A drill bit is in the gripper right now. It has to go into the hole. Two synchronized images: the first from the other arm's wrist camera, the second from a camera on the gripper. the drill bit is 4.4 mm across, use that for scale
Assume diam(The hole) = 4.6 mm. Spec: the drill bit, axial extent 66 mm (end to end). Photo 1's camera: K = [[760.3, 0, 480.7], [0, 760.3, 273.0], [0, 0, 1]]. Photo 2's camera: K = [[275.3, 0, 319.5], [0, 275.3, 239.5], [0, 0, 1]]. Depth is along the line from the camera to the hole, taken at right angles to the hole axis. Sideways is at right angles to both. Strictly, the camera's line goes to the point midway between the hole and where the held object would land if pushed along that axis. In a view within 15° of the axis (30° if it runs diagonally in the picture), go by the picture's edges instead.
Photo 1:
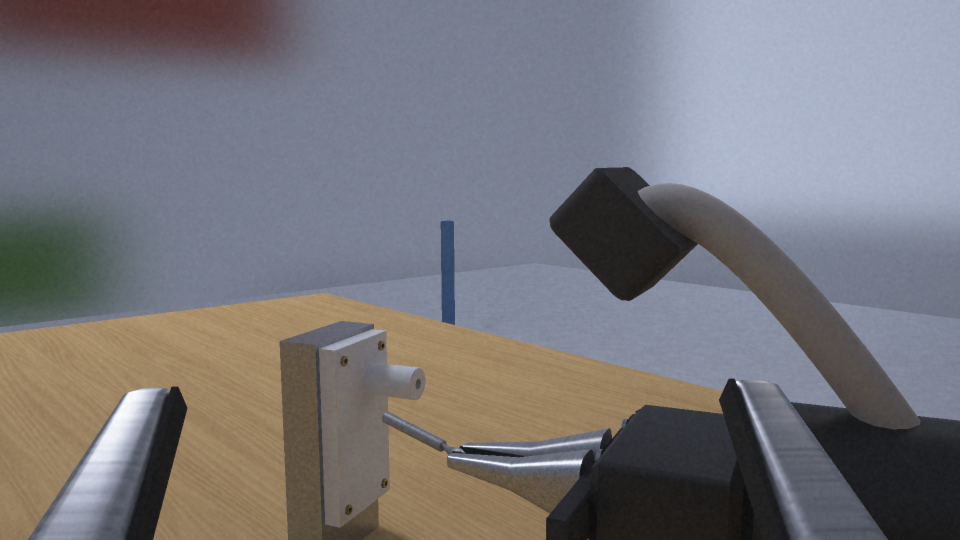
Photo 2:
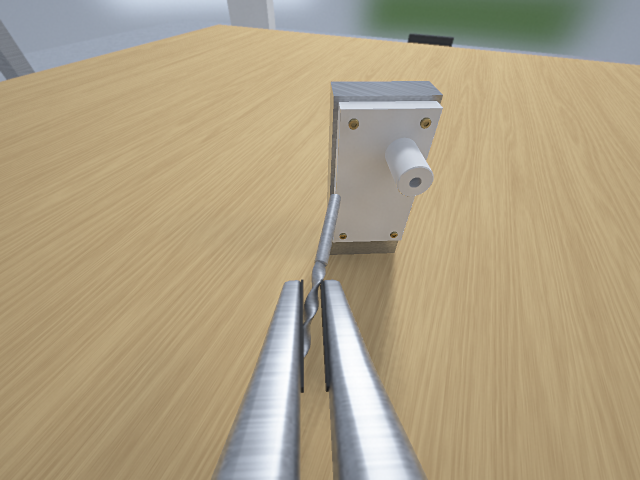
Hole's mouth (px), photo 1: [418, 384]
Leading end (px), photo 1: [385, 416]
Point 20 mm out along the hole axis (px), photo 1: [461, 389]
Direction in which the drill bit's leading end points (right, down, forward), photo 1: [-0.78, -0.26, 0.57]
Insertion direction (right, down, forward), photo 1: [-0.92, -0.05, 0.40]
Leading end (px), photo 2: [335, 196]
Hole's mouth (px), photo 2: [415, 182]
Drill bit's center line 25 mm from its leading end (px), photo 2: [323, 252]
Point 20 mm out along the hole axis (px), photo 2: [432, 218]
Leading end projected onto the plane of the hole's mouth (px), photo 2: [335, 194]
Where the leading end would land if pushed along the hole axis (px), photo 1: [381, 416]

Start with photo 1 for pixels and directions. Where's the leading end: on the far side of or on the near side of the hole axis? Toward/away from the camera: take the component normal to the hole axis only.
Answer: Near side

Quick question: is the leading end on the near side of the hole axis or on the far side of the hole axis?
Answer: Near side

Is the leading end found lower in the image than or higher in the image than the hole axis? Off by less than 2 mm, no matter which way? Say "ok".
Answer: Lower

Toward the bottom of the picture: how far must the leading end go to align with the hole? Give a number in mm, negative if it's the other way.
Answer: -14.4

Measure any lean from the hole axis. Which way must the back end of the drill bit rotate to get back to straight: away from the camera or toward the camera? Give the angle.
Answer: Away from the camera, 10°
